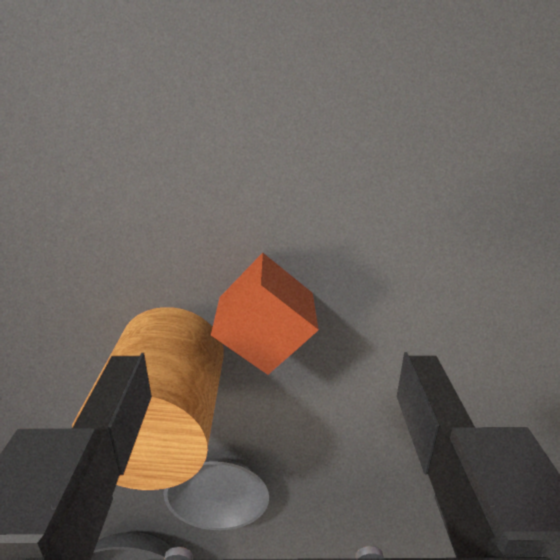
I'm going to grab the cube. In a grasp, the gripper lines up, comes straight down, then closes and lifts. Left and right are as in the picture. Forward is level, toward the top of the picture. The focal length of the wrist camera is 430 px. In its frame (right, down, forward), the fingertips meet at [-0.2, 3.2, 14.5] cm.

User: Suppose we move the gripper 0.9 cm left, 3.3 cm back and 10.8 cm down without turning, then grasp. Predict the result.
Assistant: It's held firmly, and lifts cleanly.

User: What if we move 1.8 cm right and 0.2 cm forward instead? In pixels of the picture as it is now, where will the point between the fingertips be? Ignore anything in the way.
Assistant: [329, 369]

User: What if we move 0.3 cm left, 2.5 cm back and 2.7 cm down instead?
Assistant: [266, 378]

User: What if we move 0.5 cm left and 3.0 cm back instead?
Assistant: [261, 438]

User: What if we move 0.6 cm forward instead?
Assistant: [274, 361]

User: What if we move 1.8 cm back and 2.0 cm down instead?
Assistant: [274, 376]

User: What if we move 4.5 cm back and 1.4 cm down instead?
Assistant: [275, 437]

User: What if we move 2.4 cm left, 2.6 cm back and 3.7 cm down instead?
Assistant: [220, 367]

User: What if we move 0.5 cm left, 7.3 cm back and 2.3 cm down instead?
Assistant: [265, 464]
